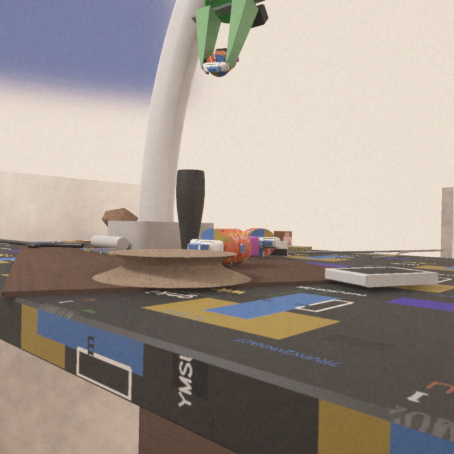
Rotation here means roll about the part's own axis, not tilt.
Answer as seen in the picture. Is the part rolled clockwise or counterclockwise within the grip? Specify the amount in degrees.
Clockwise, 11°
